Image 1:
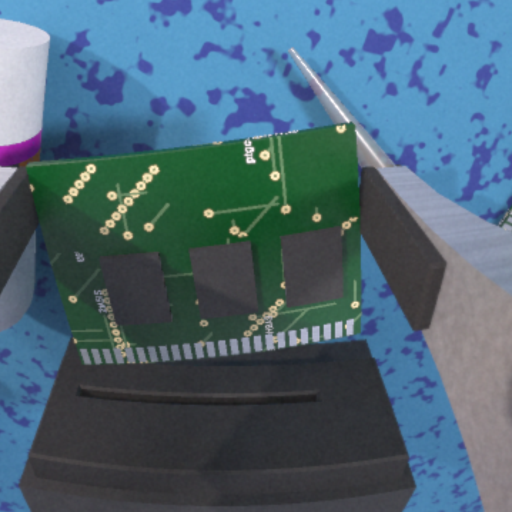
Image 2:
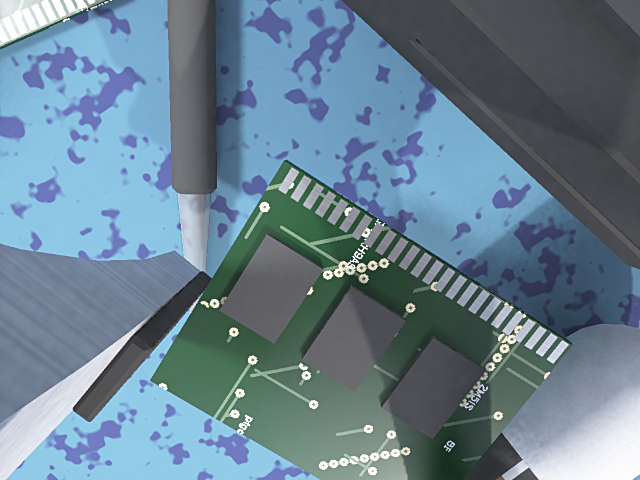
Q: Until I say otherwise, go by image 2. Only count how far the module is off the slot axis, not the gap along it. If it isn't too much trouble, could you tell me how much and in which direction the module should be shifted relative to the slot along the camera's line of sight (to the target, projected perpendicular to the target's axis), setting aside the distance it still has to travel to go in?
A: 8.0 mm away from the camera
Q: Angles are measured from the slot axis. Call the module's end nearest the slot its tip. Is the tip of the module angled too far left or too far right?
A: Too far left
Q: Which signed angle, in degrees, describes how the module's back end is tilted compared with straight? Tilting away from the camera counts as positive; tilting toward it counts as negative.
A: +6°
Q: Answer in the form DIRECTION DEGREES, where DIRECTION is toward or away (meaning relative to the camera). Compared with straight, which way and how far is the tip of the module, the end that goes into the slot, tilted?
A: toward 6
